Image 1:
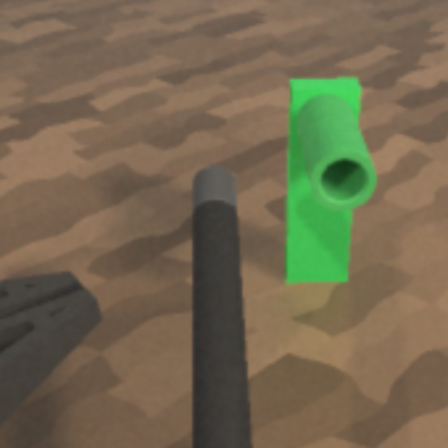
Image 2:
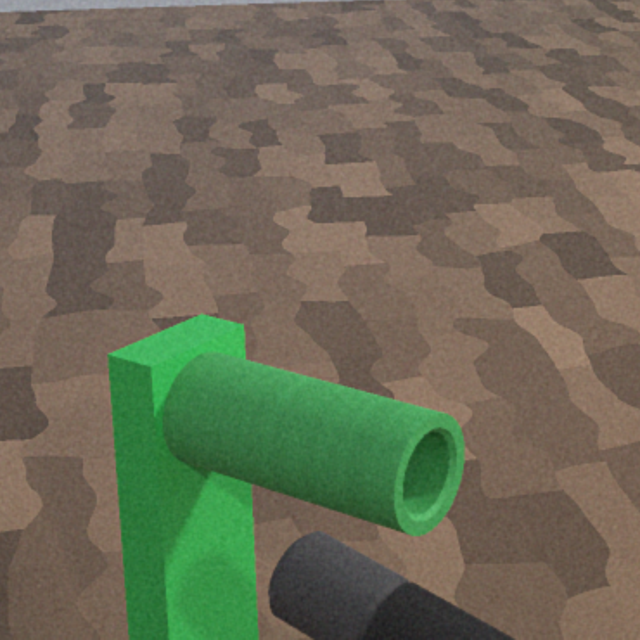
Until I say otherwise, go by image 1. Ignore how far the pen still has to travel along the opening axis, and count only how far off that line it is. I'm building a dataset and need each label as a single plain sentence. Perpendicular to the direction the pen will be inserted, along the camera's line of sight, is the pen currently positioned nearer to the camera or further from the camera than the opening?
It is positioned nearer to the camera.
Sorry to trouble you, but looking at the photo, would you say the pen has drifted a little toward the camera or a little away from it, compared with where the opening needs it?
toward
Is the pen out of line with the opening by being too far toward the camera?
Yes
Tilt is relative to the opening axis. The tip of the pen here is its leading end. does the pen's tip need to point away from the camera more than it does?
yes
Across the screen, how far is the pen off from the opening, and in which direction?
30.1 mm to the left
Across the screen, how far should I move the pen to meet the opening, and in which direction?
30.1 mm to the right
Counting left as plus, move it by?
-30.1 mm
